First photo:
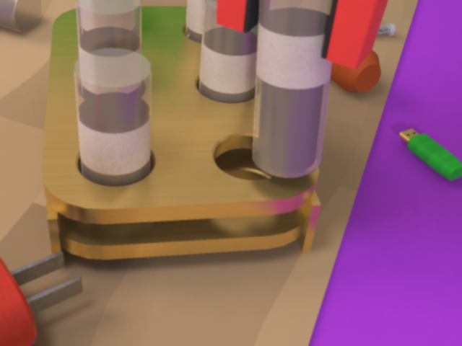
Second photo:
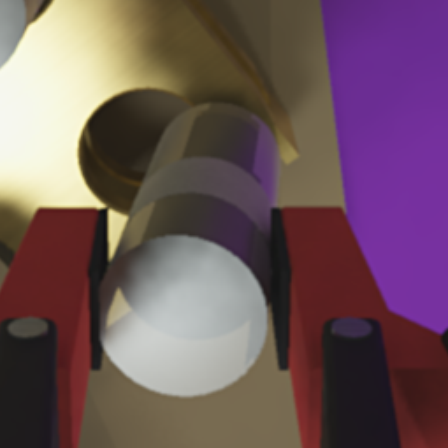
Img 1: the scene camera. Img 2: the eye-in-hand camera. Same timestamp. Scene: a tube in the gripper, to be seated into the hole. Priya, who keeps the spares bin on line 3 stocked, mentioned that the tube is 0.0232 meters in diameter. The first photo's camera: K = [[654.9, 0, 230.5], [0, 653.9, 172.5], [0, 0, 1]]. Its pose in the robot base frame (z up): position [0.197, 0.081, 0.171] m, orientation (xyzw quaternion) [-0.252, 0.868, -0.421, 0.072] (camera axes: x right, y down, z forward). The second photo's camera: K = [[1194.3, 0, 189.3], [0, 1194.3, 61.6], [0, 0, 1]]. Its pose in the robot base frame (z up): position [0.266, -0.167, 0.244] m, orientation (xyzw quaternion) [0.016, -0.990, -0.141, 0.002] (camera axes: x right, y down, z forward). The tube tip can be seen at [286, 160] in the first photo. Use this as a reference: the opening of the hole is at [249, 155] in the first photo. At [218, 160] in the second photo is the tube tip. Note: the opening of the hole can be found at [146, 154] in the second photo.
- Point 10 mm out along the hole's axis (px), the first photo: [252, 132]
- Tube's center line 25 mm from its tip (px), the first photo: [291, 95]
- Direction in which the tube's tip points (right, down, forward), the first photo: [-0.02, 0.82, 0.57]
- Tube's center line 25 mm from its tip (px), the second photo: [207, 207]
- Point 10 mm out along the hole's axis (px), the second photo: [145, 173]
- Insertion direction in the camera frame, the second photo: [0.00, -0.28, 0.96]
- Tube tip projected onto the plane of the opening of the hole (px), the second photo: [218, 153]
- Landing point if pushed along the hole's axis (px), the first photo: [284, 169]

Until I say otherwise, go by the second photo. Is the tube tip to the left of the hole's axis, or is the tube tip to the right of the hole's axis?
Right

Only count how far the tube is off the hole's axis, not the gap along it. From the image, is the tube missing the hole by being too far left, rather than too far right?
No

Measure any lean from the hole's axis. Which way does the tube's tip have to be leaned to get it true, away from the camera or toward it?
Toward

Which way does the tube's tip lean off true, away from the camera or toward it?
Away

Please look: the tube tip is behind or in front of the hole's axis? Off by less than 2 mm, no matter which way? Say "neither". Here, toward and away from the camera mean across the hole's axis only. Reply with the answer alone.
neither

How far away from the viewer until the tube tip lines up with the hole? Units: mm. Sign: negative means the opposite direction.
+0.5

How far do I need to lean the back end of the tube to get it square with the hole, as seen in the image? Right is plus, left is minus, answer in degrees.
6°

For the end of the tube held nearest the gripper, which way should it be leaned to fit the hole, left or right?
right
